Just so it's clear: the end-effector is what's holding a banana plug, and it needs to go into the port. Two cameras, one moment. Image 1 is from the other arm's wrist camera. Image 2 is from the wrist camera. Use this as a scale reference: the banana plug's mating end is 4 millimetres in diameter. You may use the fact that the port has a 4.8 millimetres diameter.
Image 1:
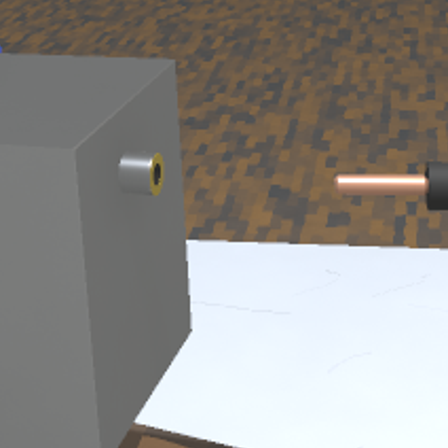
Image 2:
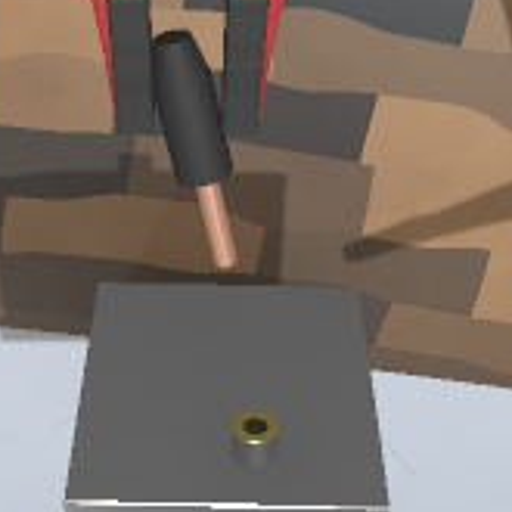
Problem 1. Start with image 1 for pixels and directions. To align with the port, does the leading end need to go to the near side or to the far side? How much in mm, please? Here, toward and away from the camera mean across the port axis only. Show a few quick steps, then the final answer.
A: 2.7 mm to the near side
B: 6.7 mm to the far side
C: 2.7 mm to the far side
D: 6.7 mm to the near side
Image 1: leading end at (335, 184), port at (156, 174)
Image 2: leading end at (226, 263), port at (255, 426)
Let g be the gap along the axis, d the offset away from image 1's camera, and s the offset downward in image 1
s ≈ -0.6 mm
In image 1 it looks 36.2 mm out along the axis: 0.94 g + 0.33 d = 36.2
In image 2 it looks -6.5 mm across the axis (right is positive): -0.94 d + 0.33 s = -6.5
Solving: g = 36.2 mm, d = 6.7 mm
Answer: D
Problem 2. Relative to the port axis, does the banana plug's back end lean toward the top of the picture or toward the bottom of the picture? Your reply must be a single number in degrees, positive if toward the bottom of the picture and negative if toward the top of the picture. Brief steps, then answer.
Leading end at (335, 184)
20 mm back along its center line: (437, 185)
If it were straight, that would be at (437, 192)
The difference has a component of 6.3 px toward the top of the picture
At about 5.1 px/mm, that's 6.3 / 5.1 = 1.2 mm
Its back end leans asin(1.2 / 20) = 3° that way, so its leading end points toward the bottom of the picture
Answer: -3
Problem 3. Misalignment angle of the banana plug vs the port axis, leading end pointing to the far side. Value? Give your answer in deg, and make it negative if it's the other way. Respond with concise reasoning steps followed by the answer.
If it were straight, the banana plug would be seen about 79° from end-on
It's seen about 91° from end-on
Its back end leans 91 - 79 = 12° to the far side, so its leading end points to the near side
Answer: -12
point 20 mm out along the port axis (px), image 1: (249, 181)
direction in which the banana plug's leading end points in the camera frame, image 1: [-0.98, 0.01, 0.19]
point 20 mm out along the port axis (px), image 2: (260, 344)
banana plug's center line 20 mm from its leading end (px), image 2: (201, 161)
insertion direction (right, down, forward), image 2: [0.00, 0.71, 0.71]
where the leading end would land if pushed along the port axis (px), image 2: (222, 418)
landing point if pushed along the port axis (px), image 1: (167, 172)
